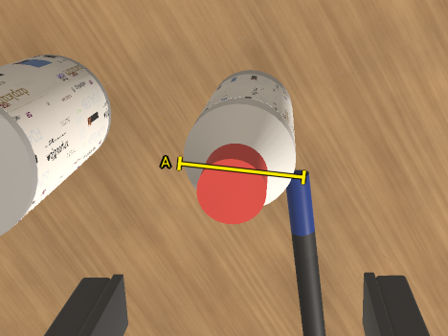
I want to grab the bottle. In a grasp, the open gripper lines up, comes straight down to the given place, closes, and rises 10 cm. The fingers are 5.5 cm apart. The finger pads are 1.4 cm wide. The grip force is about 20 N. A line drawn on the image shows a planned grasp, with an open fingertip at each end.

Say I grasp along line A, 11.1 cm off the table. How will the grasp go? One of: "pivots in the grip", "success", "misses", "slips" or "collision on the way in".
success
